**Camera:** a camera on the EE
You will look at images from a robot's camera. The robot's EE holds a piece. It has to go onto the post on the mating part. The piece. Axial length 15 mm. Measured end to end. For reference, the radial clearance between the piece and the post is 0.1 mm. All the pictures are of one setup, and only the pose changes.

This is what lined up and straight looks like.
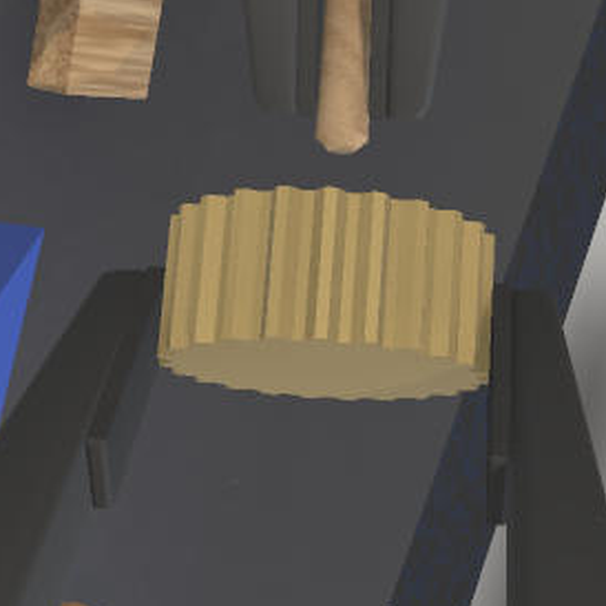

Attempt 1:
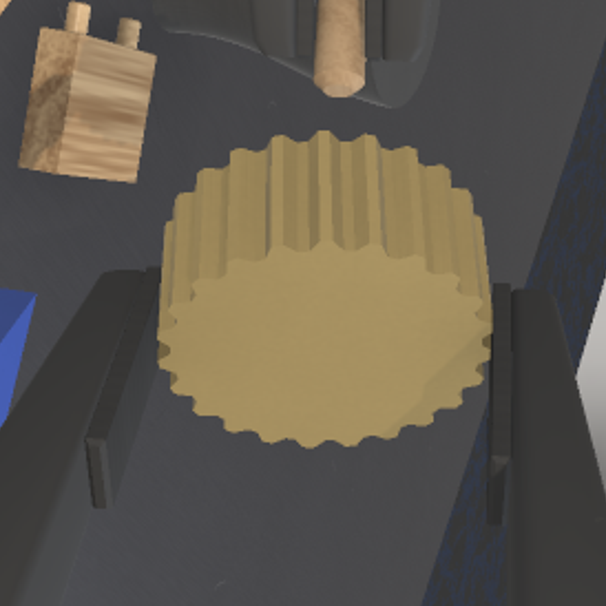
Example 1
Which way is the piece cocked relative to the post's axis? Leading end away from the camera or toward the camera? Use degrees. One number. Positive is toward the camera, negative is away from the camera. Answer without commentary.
-21
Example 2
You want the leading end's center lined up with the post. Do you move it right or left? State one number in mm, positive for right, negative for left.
+0.5
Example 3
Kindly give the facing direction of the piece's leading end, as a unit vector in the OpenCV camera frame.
[-0.09, -0.75, 0.65]

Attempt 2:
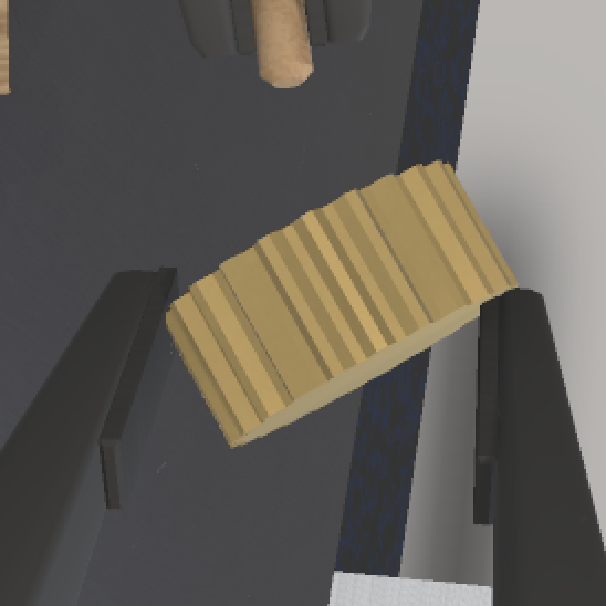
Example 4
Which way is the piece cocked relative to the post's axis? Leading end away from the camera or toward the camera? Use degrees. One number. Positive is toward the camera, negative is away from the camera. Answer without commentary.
+4
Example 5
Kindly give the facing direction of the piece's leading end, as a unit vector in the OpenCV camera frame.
[-0.49, -0.87, 0.08]

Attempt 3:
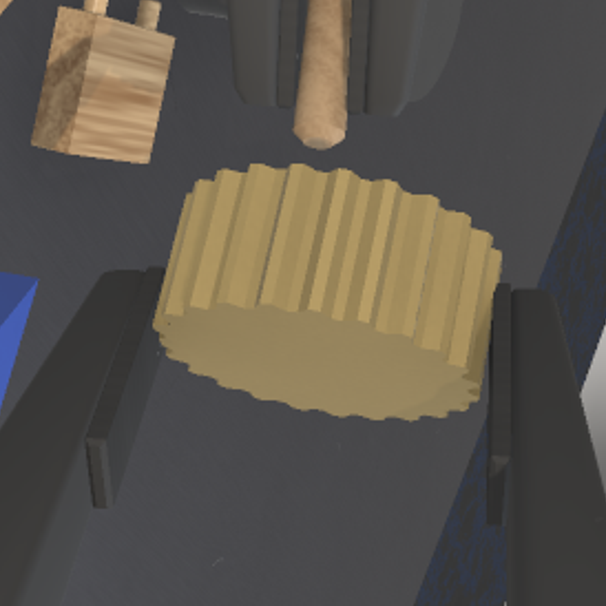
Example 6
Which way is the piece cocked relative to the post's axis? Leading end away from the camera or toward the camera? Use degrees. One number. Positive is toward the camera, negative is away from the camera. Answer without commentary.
-3
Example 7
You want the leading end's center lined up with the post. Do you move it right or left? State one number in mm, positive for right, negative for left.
-4.1
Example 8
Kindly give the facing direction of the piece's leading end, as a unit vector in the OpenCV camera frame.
[0.15, -0.91, 0.38]
